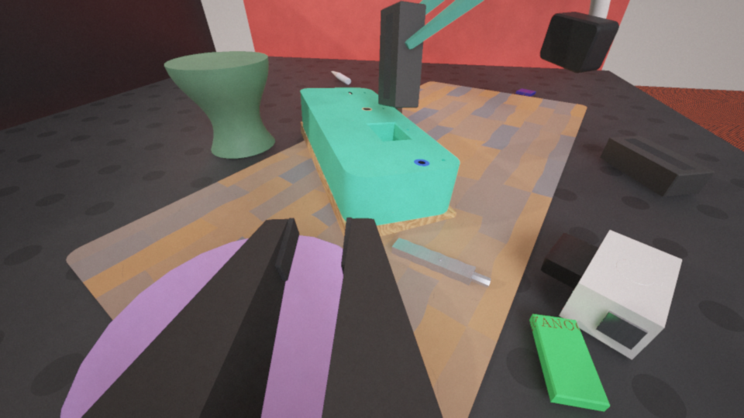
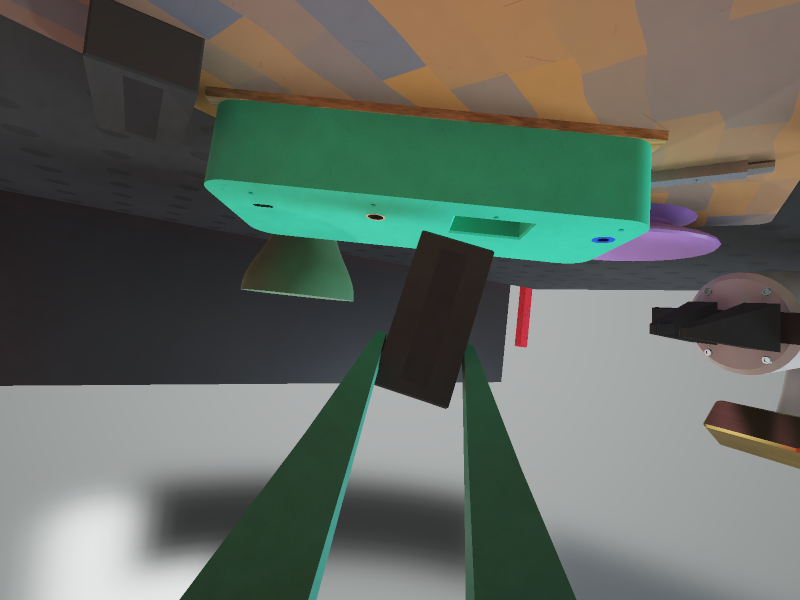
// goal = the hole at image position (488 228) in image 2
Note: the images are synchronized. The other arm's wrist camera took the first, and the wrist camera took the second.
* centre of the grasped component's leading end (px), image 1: (397, 106)
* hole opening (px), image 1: (389, 131)
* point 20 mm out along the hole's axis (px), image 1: (392, 102)
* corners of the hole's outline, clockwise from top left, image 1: (367, 123), (394, 122), (413, 138), (383, 140)
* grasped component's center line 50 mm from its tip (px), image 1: (401, 27)
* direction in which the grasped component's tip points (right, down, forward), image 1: [-0.03, 0.92, 0.38]
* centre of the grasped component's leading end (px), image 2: (456, 246)
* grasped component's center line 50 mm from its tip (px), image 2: (419, 365)
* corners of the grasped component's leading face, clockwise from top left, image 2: (424, 230), (492, 250), (485, 262), (423, 243)
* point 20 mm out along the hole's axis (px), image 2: (485, 273)
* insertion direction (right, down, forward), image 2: [0.10, -0.99, 0.13]
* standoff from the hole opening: 12.8 mm
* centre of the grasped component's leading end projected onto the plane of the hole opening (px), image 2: (458, 216)
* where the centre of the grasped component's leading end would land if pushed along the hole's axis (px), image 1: (395, 123)

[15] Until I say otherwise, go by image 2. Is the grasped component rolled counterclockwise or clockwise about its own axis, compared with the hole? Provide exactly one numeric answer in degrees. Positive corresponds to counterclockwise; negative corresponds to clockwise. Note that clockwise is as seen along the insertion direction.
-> 3

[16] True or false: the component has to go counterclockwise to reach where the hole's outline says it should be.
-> False.

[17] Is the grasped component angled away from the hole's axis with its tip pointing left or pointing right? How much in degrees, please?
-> right, 12 degrees

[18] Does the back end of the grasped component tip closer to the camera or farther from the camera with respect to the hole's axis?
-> closer

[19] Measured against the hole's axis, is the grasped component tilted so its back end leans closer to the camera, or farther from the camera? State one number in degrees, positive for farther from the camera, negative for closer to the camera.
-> -3

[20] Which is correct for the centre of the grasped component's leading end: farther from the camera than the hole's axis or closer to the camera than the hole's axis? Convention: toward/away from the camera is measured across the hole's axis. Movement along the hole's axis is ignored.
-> closer

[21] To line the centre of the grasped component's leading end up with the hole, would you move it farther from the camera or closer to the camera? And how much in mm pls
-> farther, 13.1 mm

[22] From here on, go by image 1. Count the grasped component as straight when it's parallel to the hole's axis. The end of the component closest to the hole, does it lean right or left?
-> It leans right.

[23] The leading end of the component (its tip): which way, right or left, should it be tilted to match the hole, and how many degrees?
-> Left, 4°
